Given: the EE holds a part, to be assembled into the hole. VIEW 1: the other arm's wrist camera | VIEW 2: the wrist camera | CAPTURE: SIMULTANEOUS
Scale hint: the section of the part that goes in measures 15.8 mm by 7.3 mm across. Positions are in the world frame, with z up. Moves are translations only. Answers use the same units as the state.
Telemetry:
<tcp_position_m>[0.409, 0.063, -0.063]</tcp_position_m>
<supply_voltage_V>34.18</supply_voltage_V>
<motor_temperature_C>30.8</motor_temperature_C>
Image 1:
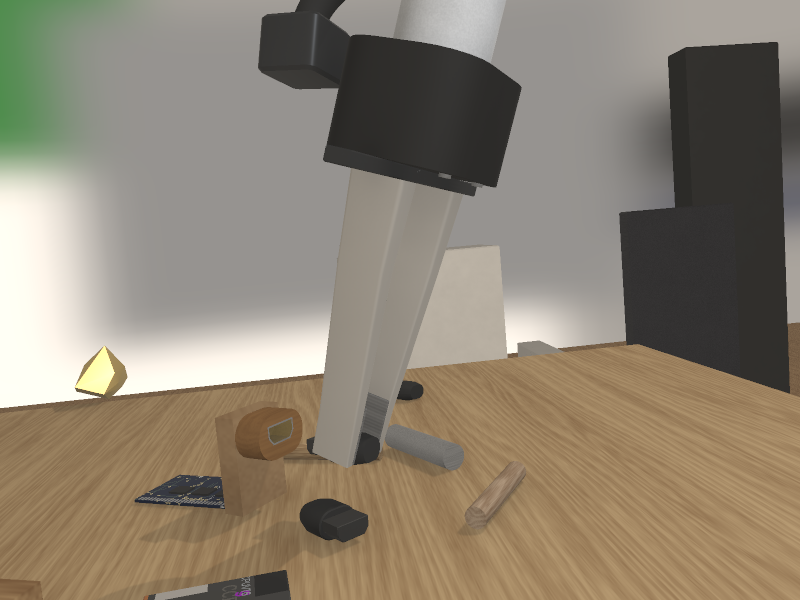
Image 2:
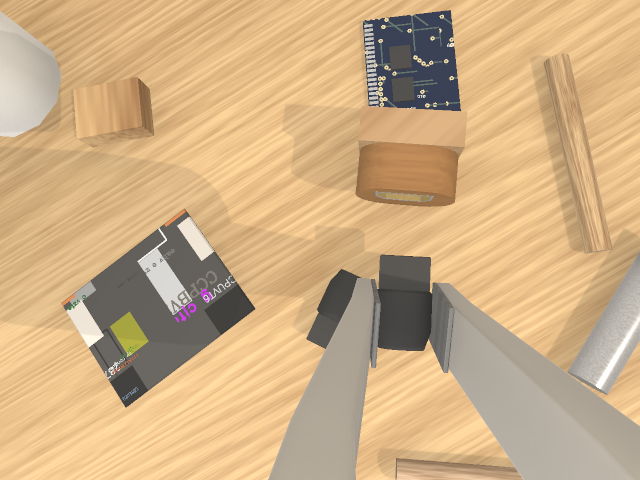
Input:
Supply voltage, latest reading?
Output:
34.18 V
